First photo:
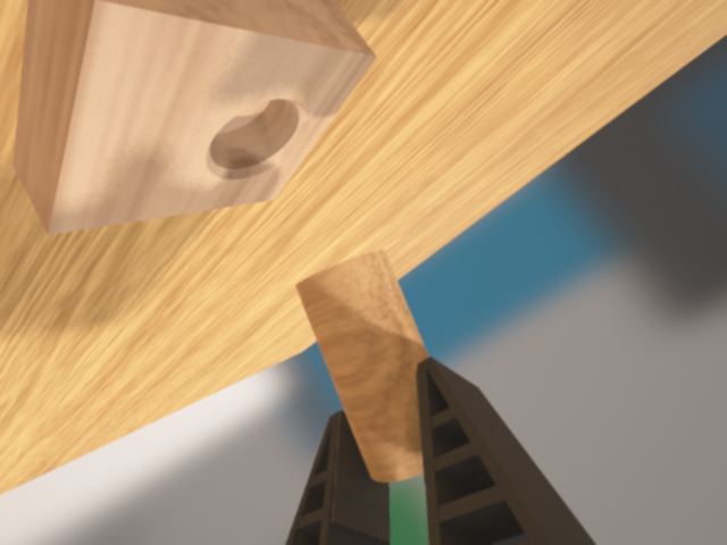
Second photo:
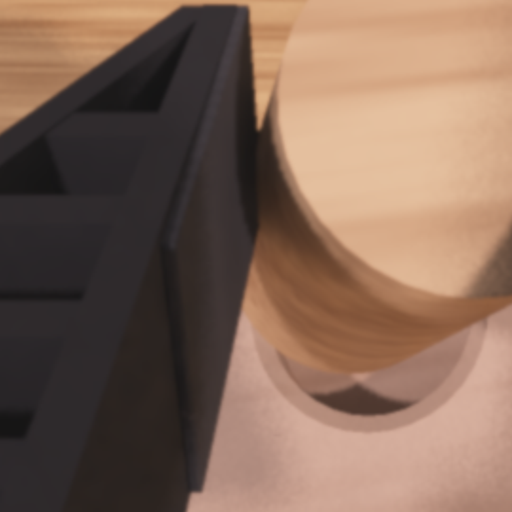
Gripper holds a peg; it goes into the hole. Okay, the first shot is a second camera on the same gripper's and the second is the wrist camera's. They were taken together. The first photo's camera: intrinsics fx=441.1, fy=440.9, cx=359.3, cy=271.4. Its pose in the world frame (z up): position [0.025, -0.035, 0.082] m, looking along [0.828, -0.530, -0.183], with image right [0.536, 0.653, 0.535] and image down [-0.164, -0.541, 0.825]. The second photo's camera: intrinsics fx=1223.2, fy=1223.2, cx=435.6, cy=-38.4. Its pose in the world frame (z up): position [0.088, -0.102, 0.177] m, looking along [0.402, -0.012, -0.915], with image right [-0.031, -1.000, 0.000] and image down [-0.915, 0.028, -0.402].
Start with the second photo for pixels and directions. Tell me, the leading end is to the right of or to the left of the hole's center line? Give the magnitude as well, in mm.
Right, 0.1 mm
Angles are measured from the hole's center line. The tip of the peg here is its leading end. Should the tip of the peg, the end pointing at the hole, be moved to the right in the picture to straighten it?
Yes
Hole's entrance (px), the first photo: [260, 142]
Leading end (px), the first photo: [340, 268]
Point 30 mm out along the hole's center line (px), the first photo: [320, 236]
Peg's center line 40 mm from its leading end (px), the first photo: [403, 424]
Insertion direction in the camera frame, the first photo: [-0.53, -0.83, 0.18]
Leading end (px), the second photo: [350, 246]
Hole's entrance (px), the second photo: [369, 305]
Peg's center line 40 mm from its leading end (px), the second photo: [443, 134]
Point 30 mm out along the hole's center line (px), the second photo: [355, 263]
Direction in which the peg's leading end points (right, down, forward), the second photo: [-0.22, 0.39, 0.89]
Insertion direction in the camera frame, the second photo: [0.00, 0.40, 0.92]
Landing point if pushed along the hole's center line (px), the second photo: [370, 306]
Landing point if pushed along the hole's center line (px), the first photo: [259, 142]
